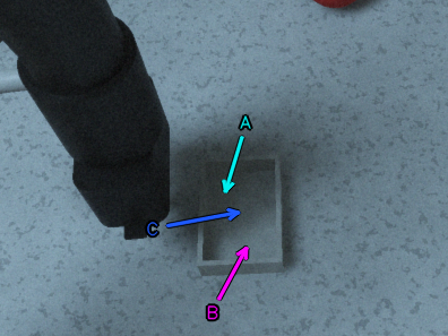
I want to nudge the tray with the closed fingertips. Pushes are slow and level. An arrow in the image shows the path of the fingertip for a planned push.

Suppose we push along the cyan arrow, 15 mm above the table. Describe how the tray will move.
It slides, and turns counterclockwise by about 10° (seen from above).
